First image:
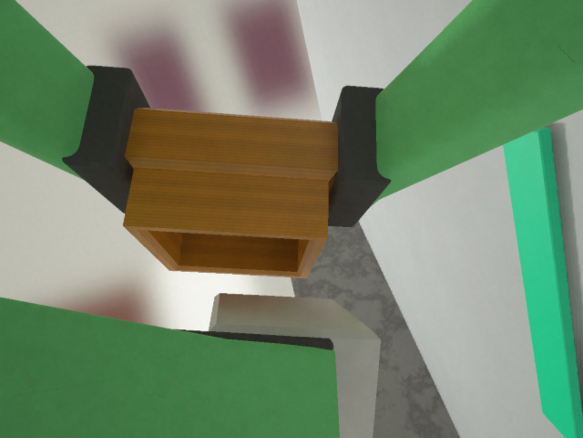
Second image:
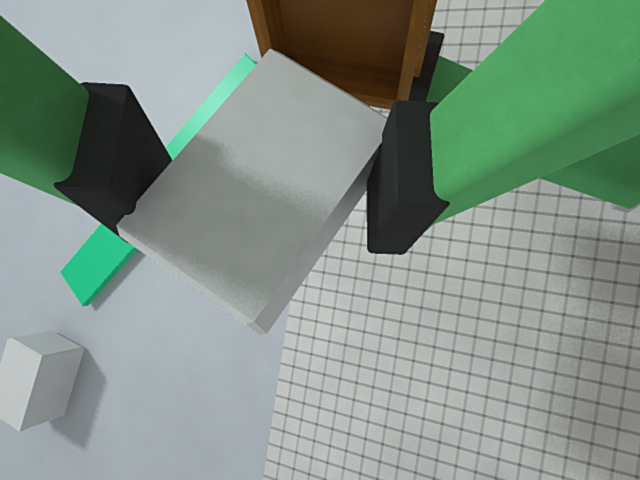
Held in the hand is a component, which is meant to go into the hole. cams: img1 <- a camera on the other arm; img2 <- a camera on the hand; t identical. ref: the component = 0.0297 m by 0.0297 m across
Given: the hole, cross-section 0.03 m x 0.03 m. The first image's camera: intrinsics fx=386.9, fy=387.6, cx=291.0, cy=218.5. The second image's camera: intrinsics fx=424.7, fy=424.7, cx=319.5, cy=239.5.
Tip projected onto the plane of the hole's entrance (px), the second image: (339, 85)
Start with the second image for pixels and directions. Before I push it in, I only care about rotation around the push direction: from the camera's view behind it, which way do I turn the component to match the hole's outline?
Counterclockwise
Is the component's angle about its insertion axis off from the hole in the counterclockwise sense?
No.
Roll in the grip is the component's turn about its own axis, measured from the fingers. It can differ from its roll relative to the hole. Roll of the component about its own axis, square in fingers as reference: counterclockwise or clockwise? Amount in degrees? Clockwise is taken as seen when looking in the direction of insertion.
0°
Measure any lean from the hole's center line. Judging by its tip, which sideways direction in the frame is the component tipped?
Right
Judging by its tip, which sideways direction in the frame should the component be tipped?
Left
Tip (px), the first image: (285, 309)
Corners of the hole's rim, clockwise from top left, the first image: (143, 231), (310, 241), (297, 275), (178, 269)
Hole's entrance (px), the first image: (233, 257)
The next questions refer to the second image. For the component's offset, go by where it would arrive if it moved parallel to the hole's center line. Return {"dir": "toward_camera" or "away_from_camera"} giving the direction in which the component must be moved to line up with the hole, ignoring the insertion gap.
{"dir": "toward_camera"}
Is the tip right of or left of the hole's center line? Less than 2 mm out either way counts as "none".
Right
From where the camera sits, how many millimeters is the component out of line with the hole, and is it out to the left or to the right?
3.5 mm, to the right
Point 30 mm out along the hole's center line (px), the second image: (297, 171)
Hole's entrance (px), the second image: (333, 48)
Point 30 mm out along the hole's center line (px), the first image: (219, 411)
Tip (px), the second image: (329, 121)
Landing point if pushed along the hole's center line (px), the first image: (287, 259)
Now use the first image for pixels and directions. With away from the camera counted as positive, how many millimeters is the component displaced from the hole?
-1.3 mm
